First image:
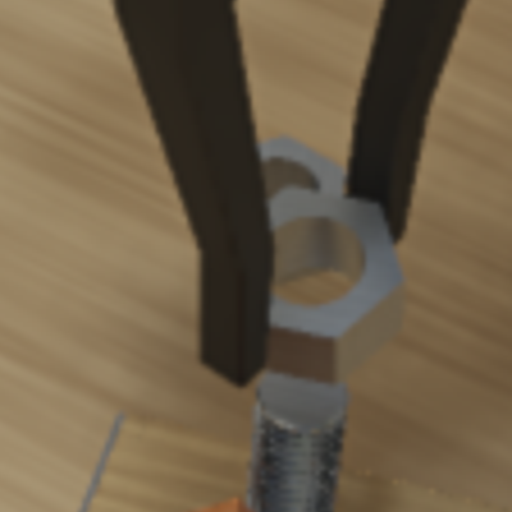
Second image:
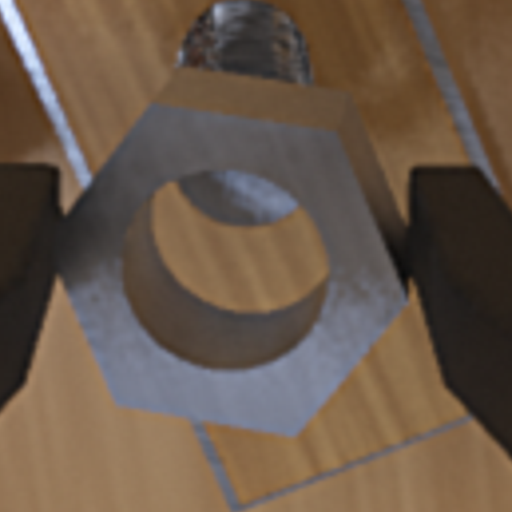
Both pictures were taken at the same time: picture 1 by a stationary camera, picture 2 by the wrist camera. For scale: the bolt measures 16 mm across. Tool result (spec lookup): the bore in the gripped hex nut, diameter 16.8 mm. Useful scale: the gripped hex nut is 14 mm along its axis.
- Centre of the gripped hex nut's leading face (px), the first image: (312, 311)
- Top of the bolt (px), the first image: (302, 392)
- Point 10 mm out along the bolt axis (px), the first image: (307, 353)
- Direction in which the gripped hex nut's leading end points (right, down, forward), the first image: [0.09, 0.44, 0.90]
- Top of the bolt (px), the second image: (245, 155)
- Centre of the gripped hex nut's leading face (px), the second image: (247, 220)
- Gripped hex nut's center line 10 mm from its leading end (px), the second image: (230, 257)
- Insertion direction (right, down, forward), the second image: [0.00, -0.17, 0.98]
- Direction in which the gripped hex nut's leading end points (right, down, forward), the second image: [0.15, -0.17, 0.97]
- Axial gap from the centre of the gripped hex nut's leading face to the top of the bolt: 20.4 mm
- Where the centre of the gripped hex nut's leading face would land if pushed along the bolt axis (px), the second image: (245, 156)
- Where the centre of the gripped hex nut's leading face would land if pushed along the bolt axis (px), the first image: (303, 392)
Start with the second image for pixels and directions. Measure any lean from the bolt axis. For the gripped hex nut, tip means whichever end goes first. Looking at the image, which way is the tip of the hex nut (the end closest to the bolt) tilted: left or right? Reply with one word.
right
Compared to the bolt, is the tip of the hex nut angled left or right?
Right.
